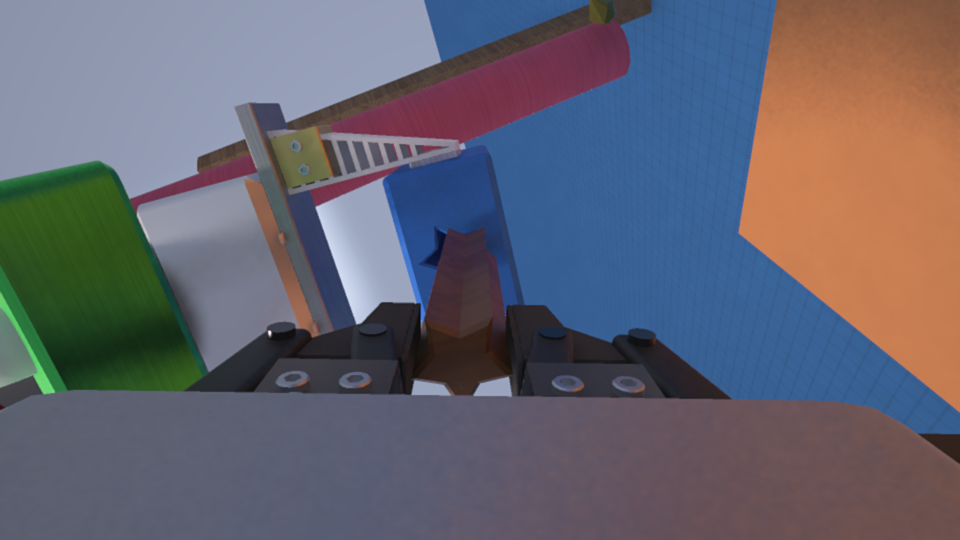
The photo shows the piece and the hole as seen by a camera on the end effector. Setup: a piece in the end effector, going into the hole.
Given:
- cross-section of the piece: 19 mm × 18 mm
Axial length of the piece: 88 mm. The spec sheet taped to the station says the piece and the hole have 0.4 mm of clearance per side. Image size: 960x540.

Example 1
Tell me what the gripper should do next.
Twist the piece 7° clockwise, as seen from its back end. Move the piece 5 mm to the left and 2 mm toward the bottom of the picture. Then push it straight in.
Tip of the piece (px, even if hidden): (467, 250)
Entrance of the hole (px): (453, 256)
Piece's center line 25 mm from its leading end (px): (466, 269)
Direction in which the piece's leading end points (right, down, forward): [-0.01, -0.25, 0.97]
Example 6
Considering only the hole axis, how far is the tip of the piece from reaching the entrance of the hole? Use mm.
Unclear when looking along the axis: about 0 to 18 mm. A side view would settle it.
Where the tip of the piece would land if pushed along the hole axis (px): (467, 249)
